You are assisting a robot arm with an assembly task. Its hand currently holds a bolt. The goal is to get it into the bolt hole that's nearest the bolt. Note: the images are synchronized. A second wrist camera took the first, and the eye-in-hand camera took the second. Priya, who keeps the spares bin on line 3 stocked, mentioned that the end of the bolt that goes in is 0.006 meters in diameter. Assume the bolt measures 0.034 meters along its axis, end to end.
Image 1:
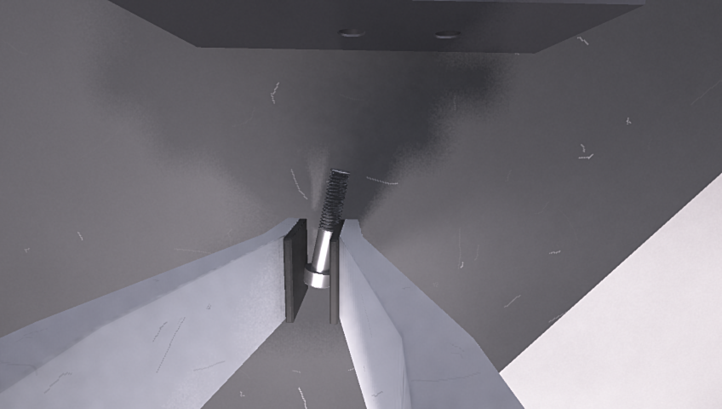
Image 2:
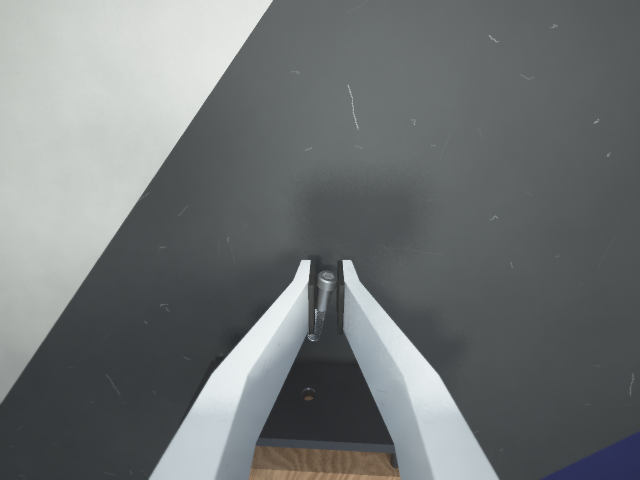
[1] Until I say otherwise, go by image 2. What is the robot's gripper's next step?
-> Tilt the bolt's tail end 11.2° to the left and 3.2° away from the viewer, pivoting on its leading end. Shift the bolt 2.8 mm to the left and 0.9 mm toward the viewer. Then guide it straight in.
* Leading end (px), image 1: (340, 170)
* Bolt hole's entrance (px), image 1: (351, 32)
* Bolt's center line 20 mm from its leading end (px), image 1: (326, 236)
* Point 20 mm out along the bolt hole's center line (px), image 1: (350, 112)
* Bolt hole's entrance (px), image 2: (308, 394)
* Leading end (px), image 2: (313, 336)
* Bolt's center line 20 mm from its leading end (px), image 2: (321, 302)
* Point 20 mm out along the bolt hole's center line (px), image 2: (307, 364)
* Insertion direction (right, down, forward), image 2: [-0.01, 0.92, 0.39]
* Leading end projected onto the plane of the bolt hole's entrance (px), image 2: (314, 392)
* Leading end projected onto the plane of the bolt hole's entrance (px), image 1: (341, 34)
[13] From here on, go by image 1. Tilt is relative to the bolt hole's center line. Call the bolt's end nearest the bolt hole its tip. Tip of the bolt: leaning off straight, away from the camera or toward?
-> Away
